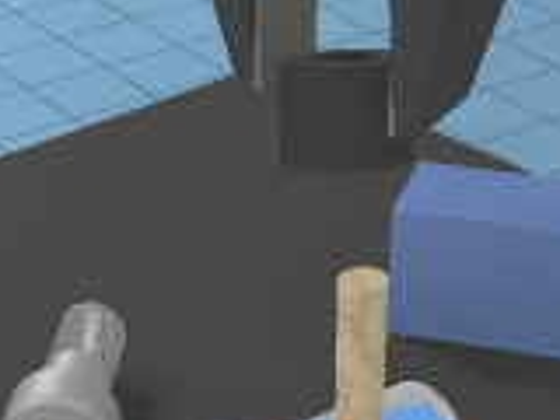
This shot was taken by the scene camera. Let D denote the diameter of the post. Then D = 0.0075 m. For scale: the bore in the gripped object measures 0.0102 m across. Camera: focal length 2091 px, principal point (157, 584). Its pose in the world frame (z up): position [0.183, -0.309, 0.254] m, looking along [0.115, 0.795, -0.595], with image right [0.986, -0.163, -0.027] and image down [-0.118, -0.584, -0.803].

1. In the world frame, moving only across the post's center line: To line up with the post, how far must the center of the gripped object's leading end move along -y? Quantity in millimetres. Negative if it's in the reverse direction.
-3.2
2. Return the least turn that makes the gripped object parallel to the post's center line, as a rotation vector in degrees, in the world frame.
[16, -2, 0]
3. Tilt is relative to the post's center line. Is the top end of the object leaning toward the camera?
No
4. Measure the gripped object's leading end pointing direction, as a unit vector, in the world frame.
[-0.04, -0.28, -0.96]
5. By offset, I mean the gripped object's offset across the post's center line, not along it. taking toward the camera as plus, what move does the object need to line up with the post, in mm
-4.1 mm
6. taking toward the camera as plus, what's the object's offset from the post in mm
+4.1 mm
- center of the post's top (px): (363, 279)
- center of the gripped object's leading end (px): (346, 160)
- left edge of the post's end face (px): (338, 278)
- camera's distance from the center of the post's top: 31.9 cm
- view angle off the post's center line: 61.8°
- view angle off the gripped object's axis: 81.2°
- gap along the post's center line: 21.1 mm
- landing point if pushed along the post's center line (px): (342, 291)
